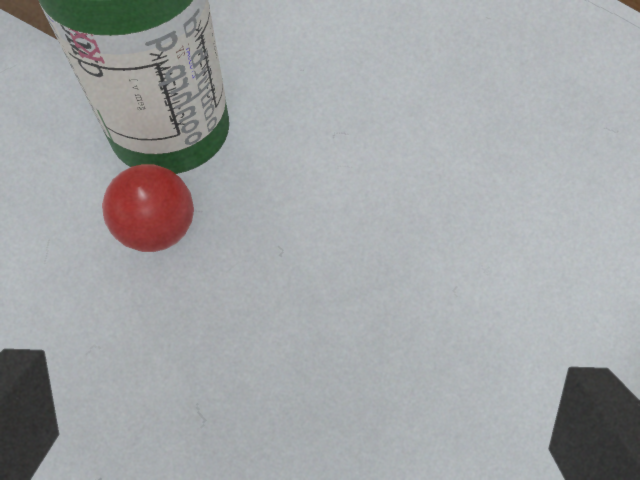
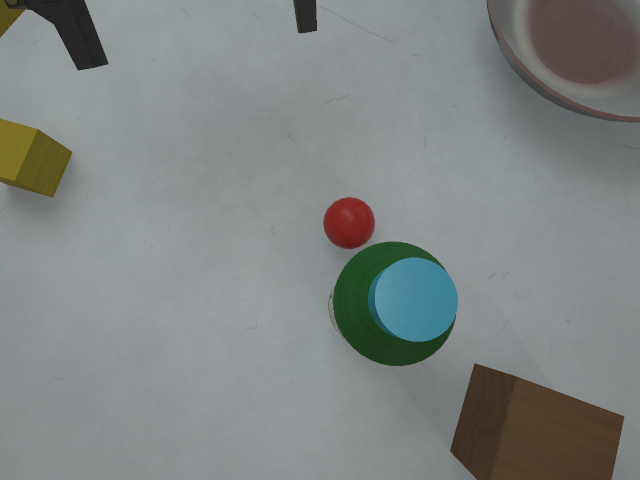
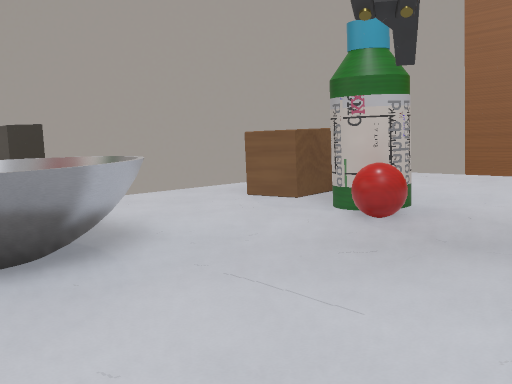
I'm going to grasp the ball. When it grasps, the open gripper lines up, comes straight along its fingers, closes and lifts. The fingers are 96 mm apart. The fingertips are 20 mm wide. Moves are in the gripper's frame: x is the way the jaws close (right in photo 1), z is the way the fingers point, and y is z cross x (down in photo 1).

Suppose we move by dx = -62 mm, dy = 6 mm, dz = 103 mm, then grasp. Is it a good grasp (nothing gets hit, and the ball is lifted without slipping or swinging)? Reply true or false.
true
